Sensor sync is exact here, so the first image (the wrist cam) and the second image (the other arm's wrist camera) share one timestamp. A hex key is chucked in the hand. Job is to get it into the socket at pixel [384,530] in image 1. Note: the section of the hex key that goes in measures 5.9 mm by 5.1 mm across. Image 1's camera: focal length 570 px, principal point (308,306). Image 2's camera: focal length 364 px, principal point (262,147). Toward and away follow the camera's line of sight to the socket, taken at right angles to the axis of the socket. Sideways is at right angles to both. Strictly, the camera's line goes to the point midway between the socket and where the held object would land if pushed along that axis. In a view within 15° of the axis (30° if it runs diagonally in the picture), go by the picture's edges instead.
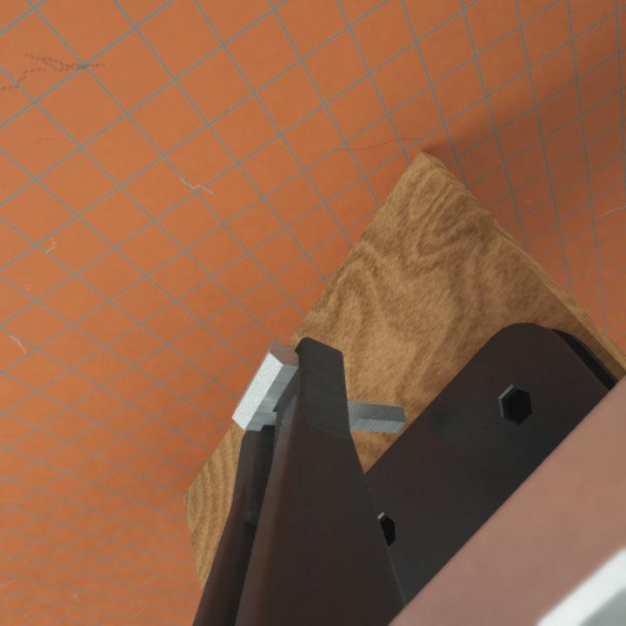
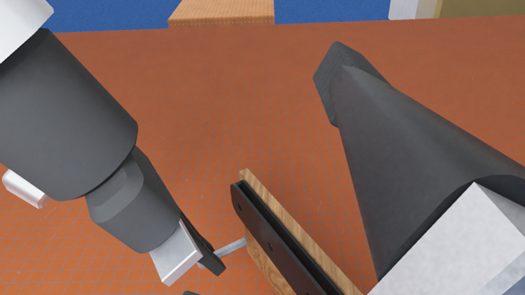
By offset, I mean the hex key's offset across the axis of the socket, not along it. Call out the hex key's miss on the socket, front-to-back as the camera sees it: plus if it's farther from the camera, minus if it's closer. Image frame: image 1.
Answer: -11.1 mm
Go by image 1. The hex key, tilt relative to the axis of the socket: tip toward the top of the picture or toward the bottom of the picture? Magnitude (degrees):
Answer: 0°
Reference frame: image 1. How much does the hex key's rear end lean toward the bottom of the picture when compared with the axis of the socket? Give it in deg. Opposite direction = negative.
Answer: 0
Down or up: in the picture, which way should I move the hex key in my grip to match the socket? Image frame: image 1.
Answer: down
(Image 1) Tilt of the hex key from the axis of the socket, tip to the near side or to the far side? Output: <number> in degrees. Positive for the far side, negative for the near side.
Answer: 0
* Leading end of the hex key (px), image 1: (397,418)
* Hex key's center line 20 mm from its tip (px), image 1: (314,411)
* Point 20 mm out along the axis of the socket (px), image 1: (305,535)
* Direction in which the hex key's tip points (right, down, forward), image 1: [0.81, 0.17, 0.56]
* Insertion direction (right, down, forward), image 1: [0.81, 0.17, 0.56]
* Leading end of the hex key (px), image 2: (246,240)
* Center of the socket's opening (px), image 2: (270,247)
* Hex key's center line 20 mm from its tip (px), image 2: (219,254)
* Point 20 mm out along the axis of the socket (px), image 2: (241,261)
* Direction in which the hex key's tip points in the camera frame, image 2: [0.86, -0.33, 0.39]
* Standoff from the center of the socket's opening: 6.1 mm
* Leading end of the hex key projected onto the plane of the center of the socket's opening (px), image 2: (254,237)
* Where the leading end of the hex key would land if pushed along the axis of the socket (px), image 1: (418,419)
